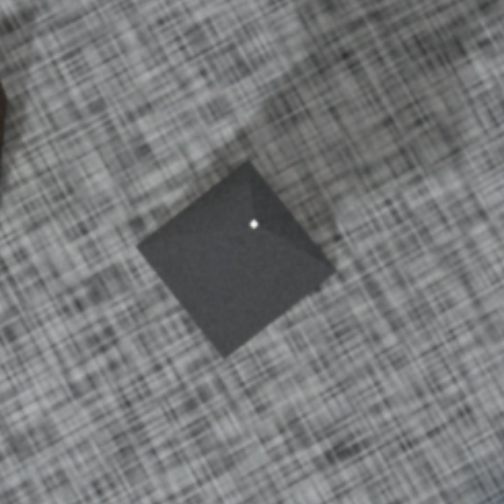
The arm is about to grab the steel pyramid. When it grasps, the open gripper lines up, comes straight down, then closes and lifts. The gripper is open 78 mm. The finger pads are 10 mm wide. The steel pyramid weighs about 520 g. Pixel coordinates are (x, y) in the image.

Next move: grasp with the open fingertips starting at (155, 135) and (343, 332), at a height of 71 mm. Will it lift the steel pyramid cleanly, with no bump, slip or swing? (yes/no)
yes
